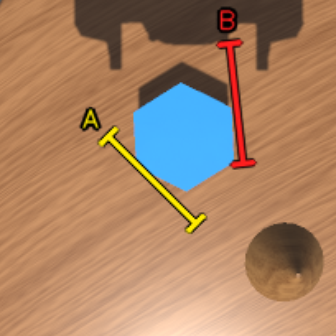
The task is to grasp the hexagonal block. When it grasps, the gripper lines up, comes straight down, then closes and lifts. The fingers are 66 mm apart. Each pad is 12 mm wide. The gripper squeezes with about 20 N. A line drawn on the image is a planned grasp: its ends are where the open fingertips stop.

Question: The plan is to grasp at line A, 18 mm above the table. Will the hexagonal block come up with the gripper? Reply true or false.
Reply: false
